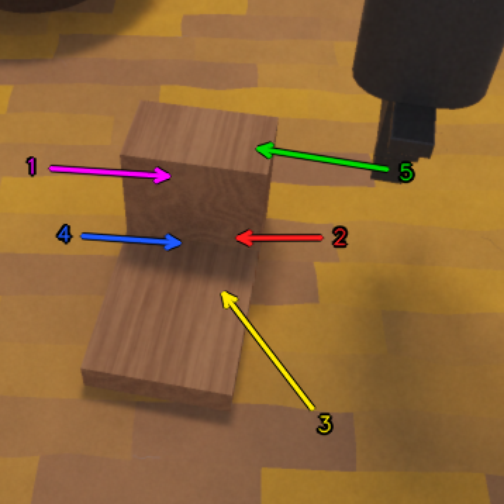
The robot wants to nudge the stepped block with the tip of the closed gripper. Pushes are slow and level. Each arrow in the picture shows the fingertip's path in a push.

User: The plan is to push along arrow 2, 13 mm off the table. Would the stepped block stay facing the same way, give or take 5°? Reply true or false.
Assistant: true
